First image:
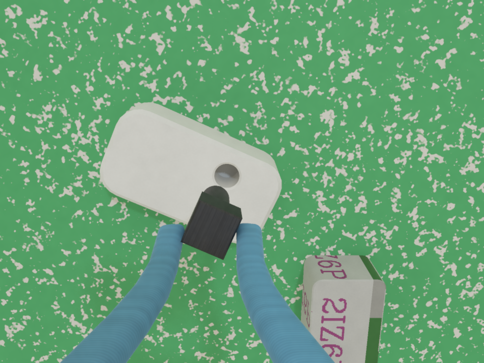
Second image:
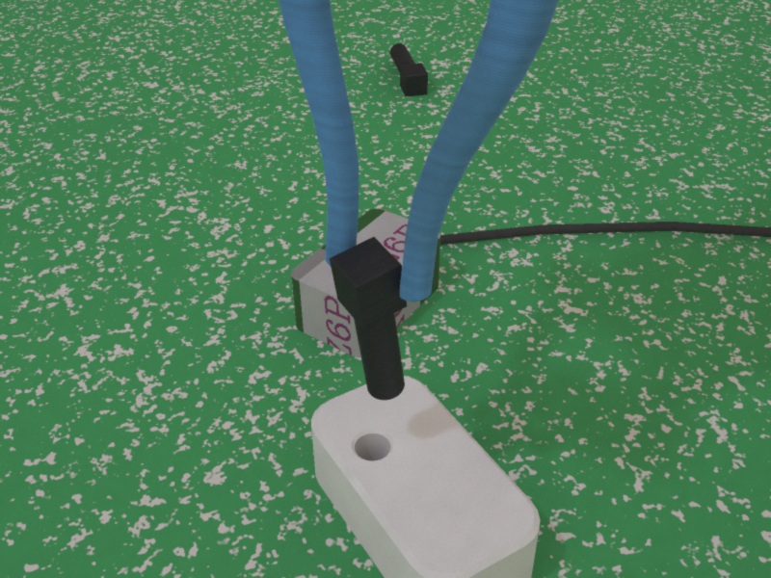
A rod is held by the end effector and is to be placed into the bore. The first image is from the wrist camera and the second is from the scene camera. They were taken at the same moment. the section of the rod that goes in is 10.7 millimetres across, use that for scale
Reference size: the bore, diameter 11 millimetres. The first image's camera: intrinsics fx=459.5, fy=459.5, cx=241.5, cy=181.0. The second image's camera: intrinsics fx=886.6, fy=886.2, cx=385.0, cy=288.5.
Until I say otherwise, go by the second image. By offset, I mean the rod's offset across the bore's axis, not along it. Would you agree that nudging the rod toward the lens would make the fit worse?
Yes

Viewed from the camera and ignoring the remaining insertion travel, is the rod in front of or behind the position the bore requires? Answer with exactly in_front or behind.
in_front

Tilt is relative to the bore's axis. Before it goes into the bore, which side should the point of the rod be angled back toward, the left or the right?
It should be angled back toward the left.

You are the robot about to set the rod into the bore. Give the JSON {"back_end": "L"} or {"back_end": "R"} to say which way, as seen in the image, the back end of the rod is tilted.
{"back_end": "L"}

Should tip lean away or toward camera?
toward

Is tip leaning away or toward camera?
away

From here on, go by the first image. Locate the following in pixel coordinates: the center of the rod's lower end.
(215, 199)

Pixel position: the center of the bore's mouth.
(226, 176)

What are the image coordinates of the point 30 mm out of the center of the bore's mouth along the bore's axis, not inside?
(226, 199)

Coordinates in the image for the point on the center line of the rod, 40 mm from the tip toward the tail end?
(212, 223)

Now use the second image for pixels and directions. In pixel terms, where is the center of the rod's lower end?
(385, 385)

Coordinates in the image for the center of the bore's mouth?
(372, 444)

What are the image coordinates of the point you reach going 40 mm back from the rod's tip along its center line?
(369, 285)

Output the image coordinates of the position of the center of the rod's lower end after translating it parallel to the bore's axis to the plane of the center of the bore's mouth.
(386, 447)

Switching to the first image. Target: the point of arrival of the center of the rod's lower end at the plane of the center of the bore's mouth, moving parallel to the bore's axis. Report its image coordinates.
(217, 179)

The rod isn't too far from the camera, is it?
Yes, it is.

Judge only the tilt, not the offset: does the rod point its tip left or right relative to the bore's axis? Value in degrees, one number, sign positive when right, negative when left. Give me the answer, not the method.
0
